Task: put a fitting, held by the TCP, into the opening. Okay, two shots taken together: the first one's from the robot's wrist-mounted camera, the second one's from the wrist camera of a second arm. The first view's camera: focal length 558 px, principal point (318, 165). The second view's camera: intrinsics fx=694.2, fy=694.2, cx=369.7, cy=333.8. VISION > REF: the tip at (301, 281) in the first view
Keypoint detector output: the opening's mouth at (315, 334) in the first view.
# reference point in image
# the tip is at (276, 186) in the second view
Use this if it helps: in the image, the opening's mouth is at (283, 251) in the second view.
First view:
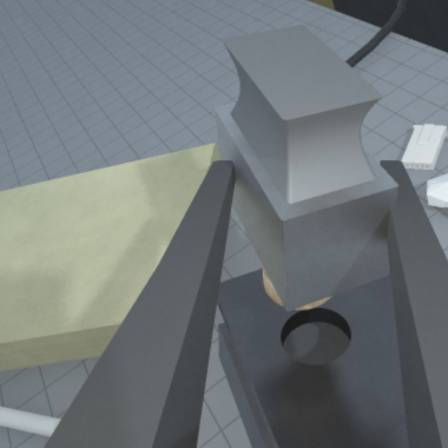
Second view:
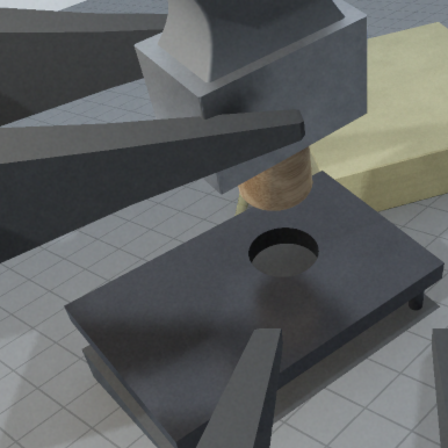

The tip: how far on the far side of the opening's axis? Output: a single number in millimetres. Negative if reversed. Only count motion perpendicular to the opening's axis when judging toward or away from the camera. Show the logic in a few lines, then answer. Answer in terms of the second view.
The second view: tip at (276, 186), opening at (283, 251)
The first view: tip at (301, 281), opening at (315, 334)
Let g be the gap along the axis, d the offset away from the second view's camera, and s the offset to the right in the second view
s ≈ -0.5 mm
In the second view it looks 19.8 mm out along the axis: 0.72 g + 0.7 d = 19.8
In the first view it looks -3.5 mm across the axis (right is positive): -0.98 d + 0.21 s = -3.5
Solving: g = 24.1 mm, d = 3.5 mm
Final answer: 3.5
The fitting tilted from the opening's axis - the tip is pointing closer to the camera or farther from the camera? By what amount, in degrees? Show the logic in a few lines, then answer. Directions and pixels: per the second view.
If it were straight, the fitting would be seen about 51° from end-on
It's seen about 48° from end-on
Its tail end leans 51 - 48 = 3° closer to the camera, so its tip points farther from the camera
Final answer: Farther, 3°
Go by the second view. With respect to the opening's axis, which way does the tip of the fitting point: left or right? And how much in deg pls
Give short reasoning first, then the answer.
Tip at (276, 186)
50 mm back along its center line: (253, 32)
If it were straight, that would be at (260, 27)
The difference has a component of 7.5 px left
At about 4.07 px/mm, that's 7.5 / 4.07 = 1.8 mm
Its tail end leans asin(1.8 / 50) = 2° that way, so its tip points right
Final answer: Right, 2°
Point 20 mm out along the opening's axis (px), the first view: (313, 291)
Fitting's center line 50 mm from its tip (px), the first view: (297, 144)
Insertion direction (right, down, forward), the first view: [0.04, 0.83, 0.56]
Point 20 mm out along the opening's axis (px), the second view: (279, 204)
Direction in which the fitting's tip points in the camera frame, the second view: [0.00, 0.59, 0.81]
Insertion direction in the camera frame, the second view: [-0.03, 0.63, 0.78]
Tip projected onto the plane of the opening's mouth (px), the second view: (281, 244)
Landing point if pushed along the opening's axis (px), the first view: (305, 334)
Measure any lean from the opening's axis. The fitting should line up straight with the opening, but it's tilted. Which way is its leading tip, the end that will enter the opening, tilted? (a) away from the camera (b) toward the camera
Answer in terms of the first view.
a
